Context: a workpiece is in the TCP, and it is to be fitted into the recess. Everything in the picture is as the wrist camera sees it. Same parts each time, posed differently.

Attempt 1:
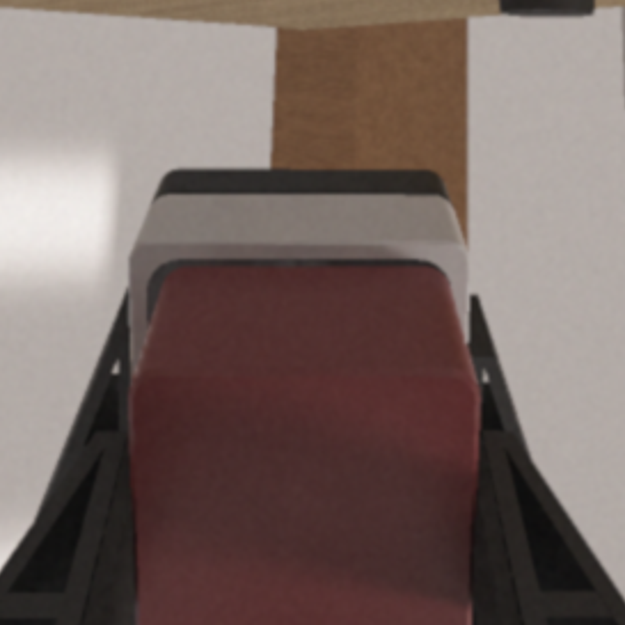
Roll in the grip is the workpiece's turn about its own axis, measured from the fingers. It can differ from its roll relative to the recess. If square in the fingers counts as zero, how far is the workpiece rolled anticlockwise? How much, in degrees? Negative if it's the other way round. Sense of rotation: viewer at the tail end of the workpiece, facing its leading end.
0
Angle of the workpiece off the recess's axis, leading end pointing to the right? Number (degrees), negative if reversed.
0
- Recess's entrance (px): [299, 397]

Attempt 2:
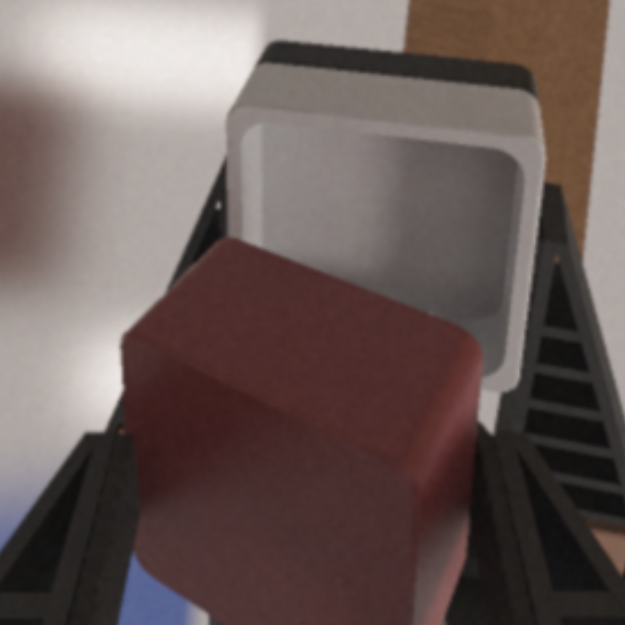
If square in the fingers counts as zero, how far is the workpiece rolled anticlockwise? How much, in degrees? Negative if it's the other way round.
-1
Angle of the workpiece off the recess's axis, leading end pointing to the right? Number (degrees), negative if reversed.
+18
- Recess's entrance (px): [374, 253]

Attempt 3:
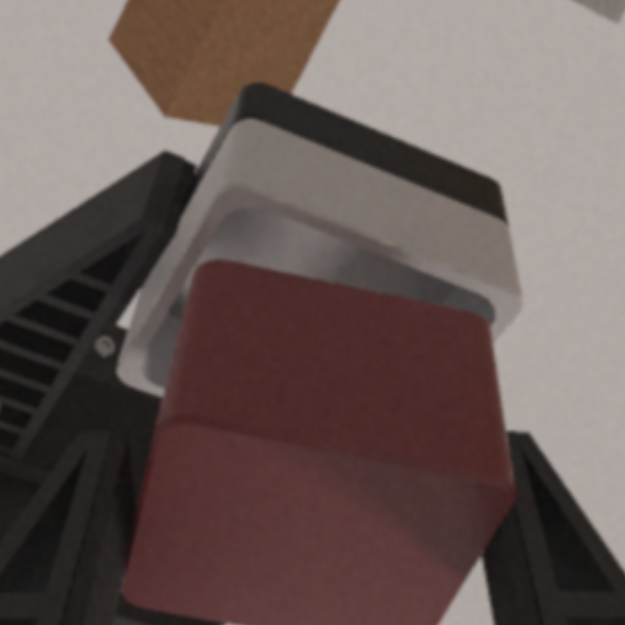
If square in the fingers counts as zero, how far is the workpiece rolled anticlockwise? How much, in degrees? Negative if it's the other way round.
-13
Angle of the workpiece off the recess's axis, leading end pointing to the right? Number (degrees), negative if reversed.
0
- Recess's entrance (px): [310, 342]

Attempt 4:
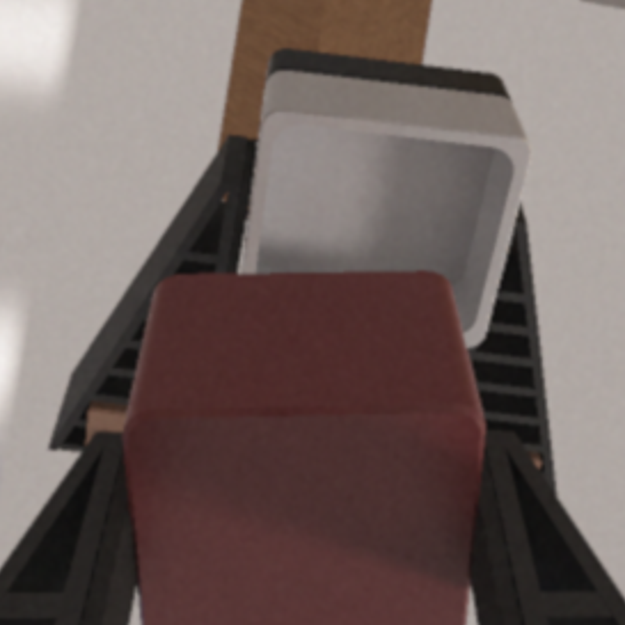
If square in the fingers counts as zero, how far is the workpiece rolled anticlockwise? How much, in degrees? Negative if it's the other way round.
0
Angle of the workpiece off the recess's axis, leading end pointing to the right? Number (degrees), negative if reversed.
-1
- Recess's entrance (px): [379, 236]

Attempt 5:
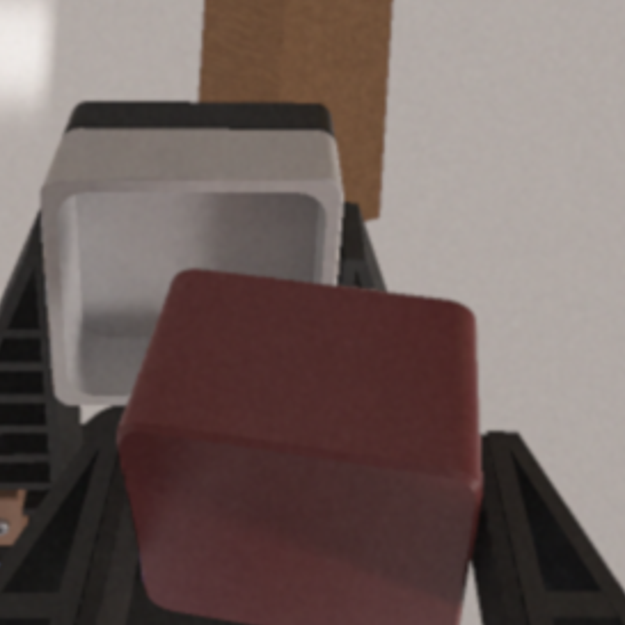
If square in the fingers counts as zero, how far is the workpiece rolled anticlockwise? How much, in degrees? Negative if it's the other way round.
0
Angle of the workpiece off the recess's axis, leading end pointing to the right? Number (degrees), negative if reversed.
+12
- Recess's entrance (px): [193, 298]

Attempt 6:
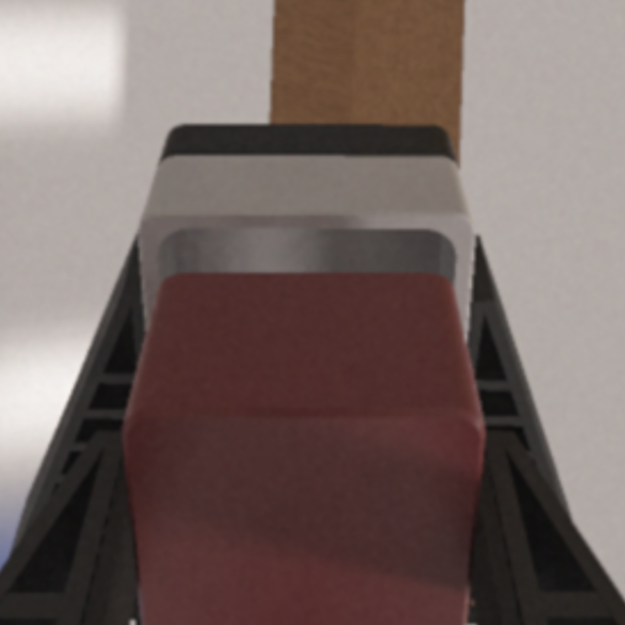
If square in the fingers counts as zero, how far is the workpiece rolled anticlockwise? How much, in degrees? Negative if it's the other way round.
0
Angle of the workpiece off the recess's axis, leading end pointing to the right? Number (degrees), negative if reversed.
0
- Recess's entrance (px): [306, 346]

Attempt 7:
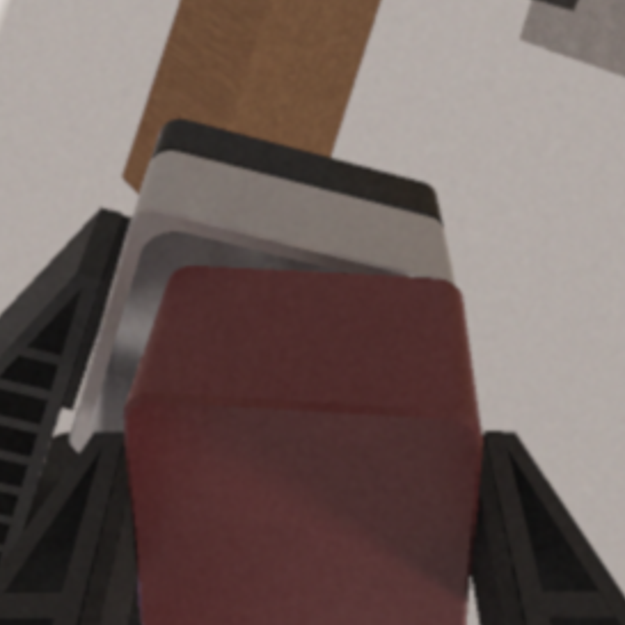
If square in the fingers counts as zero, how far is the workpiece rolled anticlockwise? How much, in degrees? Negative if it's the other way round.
0
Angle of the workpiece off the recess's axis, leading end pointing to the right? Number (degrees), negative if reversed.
+4
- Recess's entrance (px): [257, 373]

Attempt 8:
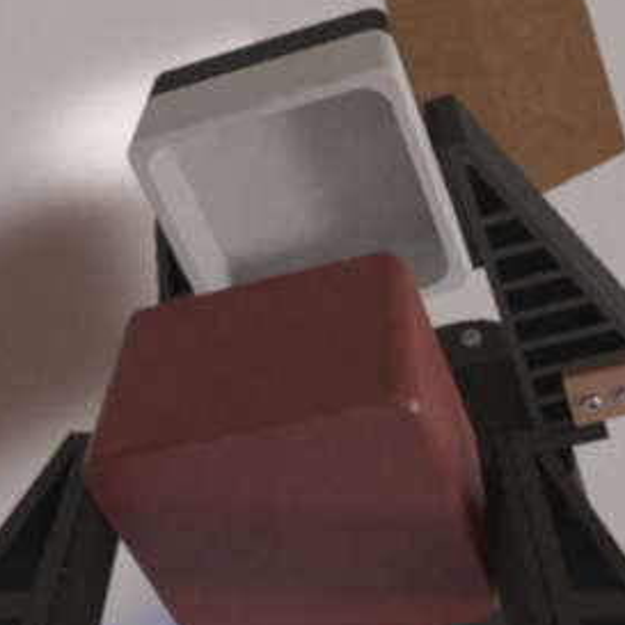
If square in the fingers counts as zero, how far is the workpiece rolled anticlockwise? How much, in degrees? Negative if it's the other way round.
+19
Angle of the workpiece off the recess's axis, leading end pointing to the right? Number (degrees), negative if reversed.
+1
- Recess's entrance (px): [302, 218]
